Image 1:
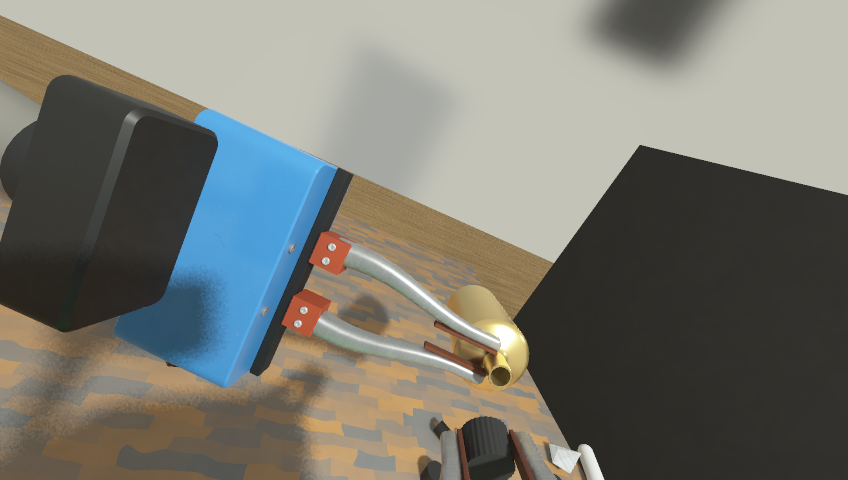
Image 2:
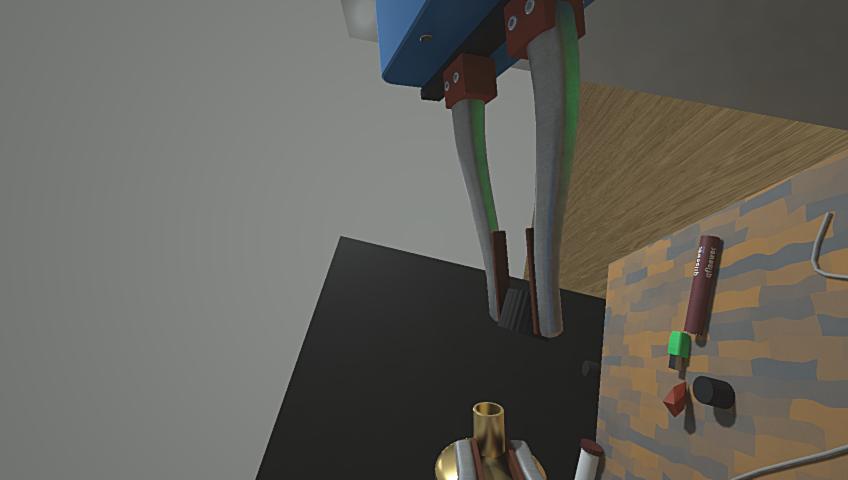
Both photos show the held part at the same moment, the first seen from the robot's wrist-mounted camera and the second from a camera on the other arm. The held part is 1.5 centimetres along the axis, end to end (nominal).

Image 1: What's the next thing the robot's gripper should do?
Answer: Swing the held part's back end 6° to the right and 19° toward the viewer, pivoting on its leading end. Shift the held part 0.0151 m to the right and 0.0018 m toward the viewer. Then slide it straight on.
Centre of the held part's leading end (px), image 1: (483, 431)
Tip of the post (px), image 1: (500, 376)
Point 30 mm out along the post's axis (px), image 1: (515, 412)
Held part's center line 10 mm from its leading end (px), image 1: (487, 456)
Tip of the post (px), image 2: (488, 408)
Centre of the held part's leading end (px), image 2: (522, 333)
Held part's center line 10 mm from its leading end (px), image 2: (529, 308)
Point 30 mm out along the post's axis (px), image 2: (487, 334)
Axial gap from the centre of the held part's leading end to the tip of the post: 0.0327 m
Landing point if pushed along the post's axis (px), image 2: (524, 420)
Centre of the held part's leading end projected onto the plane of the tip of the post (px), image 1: (473, 388)
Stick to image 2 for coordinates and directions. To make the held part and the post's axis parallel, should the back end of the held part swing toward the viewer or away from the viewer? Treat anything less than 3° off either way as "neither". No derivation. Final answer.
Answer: Toward
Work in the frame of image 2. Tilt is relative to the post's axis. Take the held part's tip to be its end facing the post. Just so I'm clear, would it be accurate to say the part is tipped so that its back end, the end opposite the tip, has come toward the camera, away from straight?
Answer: No
